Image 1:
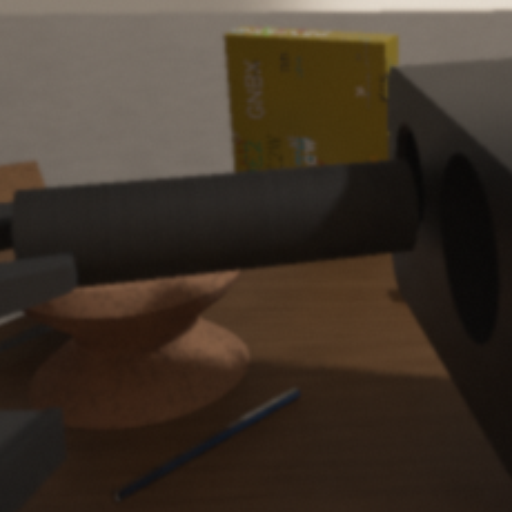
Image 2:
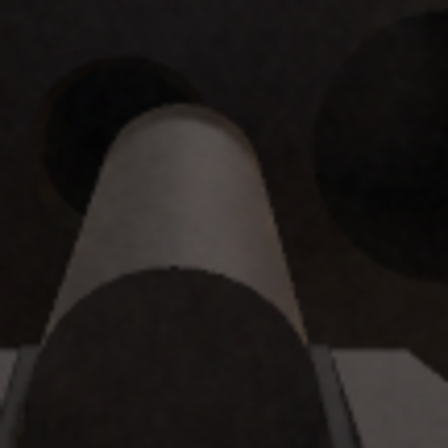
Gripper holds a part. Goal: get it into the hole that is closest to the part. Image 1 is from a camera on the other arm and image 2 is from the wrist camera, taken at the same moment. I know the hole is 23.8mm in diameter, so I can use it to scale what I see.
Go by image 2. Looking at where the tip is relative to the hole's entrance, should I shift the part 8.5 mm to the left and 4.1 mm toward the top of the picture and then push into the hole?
Yes. It's already straight, so go ahead.
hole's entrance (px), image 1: (409, 177)
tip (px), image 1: (406, 205)
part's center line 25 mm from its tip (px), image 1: (303, 215)
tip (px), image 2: (181, 182)
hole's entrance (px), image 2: (123, 150)
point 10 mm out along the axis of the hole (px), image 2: (120, 165)
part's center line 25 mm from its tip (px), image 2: (180, 224)
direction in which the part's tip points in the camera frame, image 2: [0.01, -0.07, 1.00]
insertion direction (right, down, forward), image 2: [0.00, -0.09, 1.00]
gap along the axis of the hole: 3.0 mm
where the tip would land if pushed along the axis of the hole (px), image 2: (181, 178)
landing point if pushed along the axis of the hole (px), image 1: (418, 203)
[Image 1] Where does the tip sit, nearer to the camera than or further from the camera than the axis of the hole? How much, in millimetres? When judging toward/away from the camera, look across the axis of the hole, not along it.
nearer, 6.4 mm
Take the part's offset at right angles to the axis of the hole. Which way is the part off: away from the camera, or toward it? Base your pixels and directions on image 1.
toward
